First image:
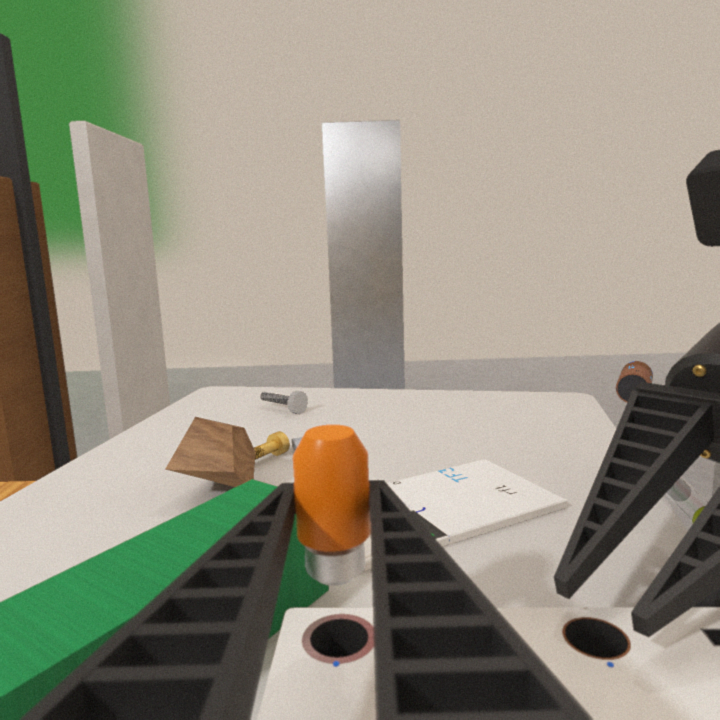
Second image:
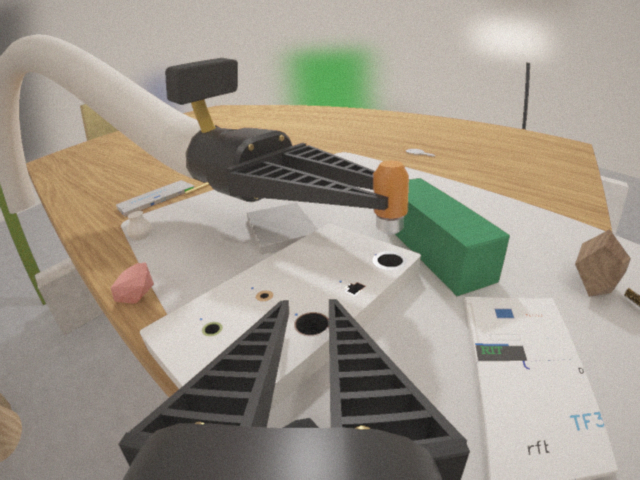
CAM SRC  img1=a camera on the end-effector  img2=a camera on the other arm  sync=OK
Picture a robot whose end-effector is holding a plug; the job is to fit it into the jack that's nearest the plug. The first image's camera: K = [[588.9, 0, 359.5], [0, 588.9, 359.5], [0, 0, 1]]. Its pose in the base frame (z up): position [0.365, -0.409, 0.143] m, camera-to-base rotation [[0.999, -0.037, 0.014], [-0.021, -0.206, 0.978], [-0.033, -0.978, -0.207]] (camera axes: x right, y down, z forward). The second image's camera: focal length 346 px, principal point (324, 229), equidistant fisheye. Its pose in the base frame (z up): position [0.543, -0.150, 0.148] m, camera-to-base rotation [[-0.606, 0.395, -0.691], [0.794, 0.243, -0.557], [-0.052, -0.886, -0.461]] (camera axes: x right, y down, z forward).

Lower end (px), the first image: (336, 573)
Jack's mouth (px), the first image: (339, 637)
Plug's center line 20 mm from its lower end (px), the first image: (333, 514)
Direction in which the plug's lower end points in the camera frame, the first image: [0.03, 0.98, 0.21]
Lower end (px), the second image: (389, 229)
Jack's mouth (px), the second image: (390, 260)
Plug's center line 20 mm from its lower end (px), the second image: (390, 202)
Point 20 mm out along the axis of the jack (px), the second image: (391, 235)
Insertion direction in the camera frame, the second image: [0.05, 0.89, 0.46]
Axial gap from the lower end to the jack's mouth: 23.7 mm
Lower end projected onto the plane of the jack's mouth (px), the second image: (388, 259)
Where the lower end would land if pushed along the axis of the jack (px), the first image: (339, 640)
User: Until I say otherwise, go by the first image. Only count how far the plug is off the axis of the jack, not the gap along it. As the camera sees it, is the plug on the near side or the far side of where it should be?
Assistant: the near side
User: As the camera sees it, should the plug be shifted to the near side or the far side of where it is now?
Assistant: the far side
